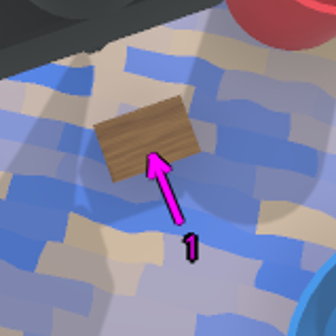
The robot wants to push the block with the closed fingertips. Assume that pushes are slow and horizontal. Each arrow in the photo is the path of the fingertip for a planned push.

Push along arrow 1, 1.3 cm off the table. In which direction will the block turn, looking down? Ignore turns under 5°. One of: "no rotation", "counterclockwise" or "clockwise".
no rotation
